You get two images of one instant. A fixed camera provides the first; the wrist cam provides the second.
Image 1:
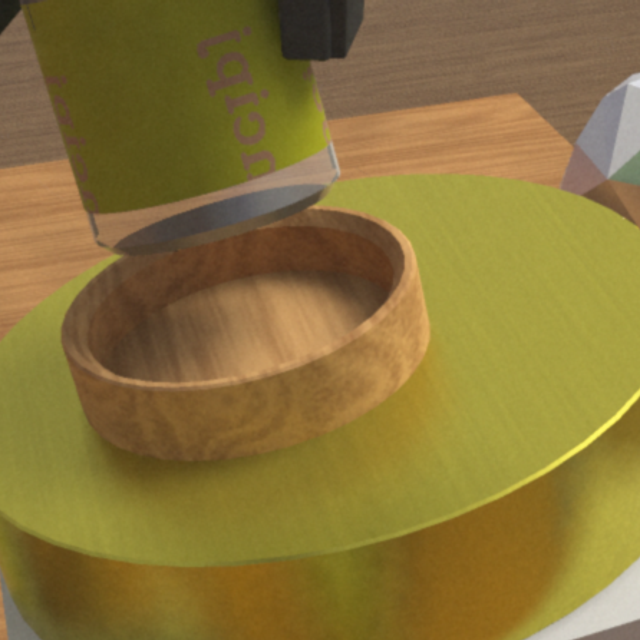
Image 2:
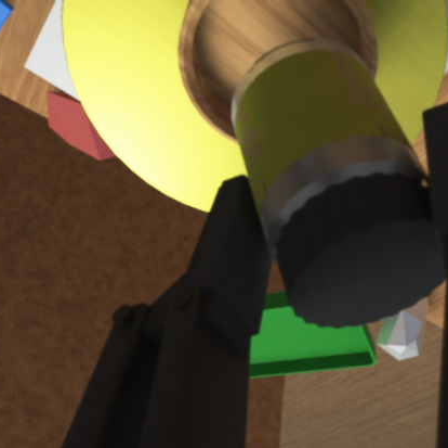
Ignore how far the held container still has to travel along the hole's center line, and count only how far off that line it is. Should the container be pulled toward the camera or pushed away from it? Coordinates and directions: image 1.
pulled
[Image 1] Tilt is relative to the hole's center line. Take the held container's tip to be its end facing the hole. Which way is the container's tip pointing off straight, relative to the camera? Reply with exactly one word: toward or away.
toward
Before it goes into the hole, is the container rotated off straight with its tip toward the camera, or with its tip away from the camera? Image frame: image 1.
It's rotated with its tip toward the camera.
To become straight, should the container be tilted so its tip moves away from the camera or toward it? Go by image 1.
It should be tilted so its tip moves away from the camera.
